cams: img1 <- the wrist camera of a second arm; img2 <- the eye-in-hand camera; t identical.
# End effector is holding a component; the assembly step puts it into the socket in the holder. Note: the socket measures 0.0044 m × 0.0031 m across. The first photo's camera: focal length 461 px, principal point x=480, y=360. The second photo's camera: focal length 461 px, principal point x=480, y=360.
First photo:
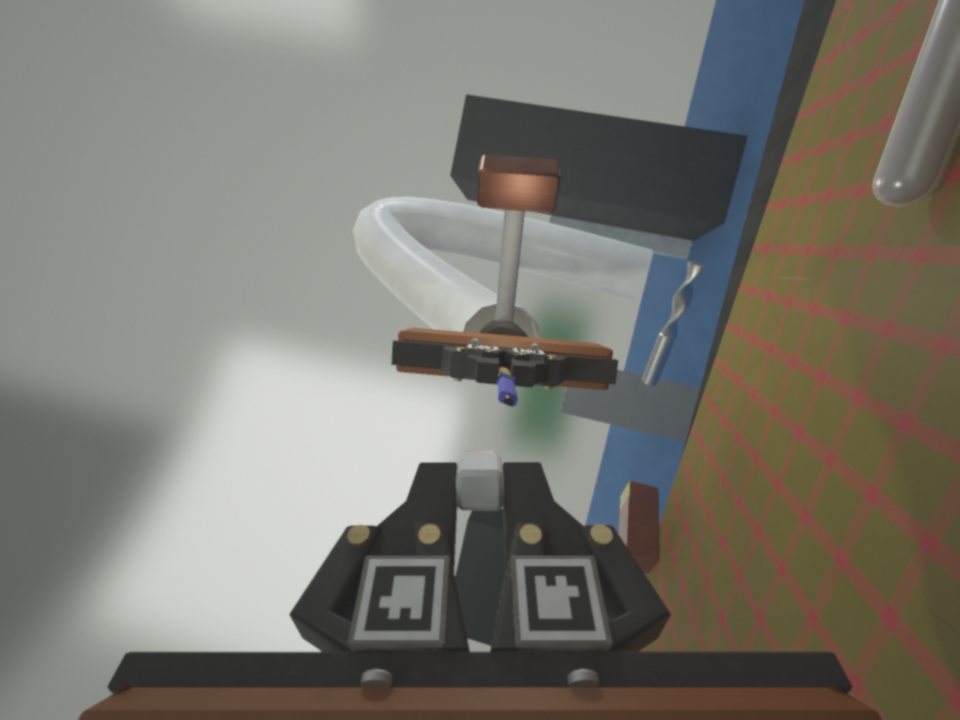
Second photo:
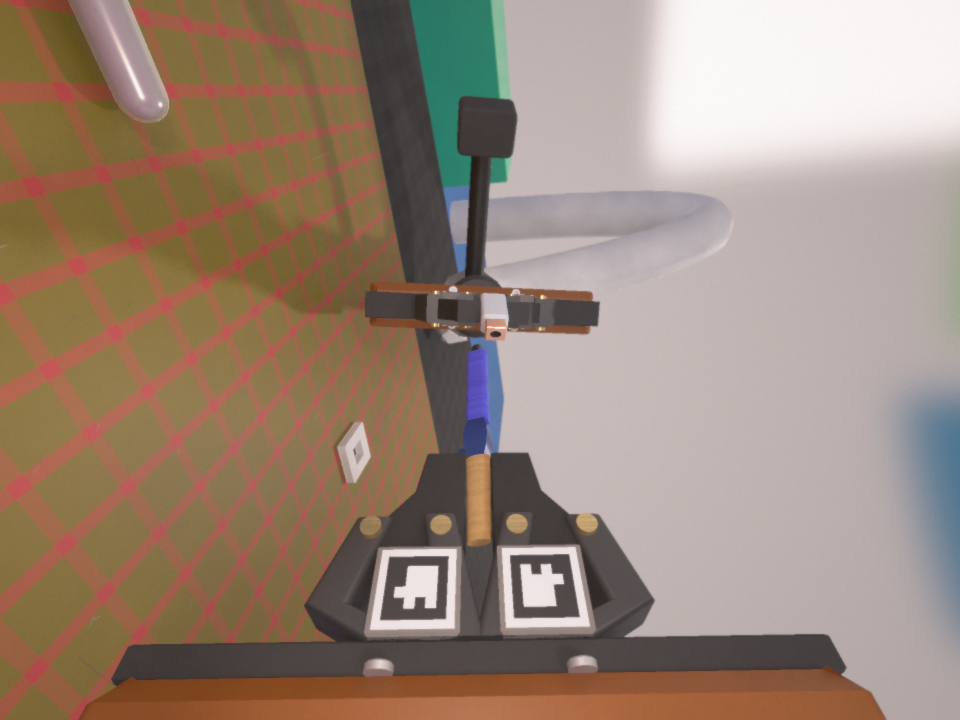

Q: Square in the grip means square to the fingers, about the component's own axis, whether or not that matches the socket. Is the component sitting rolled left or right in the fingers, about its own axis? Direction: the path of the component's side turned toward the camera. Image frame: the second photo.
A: Left

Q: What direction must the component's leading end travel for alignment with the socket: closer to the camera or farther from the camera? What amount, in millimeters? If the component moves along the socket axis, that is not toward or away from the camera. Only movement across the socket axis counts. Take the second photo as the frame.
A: Farther, 15.3 mm

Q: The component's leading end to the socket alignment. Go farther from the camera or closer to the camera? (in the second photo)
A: Farther

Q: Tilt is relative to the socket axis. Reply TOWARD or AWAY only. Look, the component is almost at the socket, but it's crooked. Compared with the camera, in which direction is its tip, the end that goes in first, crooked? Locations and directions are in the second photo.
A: AWAY

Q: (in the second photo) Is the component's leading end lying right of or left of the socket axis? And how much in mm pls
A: Left, 7.5 mm

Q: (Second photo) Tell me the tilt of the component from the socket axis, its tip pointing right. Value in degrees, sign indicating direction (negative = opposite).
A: 1

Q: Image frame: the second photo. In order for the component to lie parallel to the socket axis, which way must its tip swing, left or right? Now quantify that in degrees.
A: Left, 1°

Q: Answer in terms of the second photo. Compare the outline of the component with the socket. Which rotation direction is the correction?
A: Clockwise

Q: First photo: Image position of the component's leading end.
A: x=508, y=401

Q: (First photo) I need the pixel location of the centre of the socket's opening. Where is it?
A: x=479, y=462

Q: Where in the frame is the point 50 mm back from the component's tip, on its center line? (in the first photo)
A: x=505, y=378

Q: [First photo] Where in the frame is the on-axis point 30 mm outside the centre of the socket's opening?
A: x=479, y=438

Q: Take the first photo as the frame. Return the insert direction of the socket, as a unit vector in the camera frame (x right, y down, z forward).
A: [0.00, 0.07, -1.00]

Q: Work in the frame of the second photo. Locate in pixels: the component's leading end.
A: x=476, y=347

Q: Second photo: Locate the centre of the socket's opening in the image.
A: x=495, y=334

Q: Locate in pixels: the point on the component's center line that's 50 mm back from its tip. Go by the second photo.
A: x=478, y=459

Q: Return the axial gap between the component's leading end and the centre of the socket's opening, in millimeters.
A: 25.1 mm

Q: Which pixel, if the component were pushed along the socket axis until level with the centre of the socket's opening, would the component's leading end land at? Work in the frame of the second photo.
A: x=474, y=305

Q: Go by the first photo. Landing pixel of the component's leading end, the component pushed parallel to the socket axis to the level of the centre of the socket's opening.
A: x=513, y=415

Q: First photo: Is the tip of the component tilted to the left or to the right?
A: The tip is tilted to the left.

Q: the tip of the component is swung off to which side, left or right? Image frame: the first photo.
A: left

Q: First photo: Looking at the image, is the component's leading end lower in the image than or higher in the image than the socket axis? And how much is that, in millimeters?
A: Higher, 13.9 mm

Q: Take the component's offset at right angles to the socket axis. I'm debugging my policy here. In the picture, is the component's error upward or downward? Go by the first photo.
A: Upward
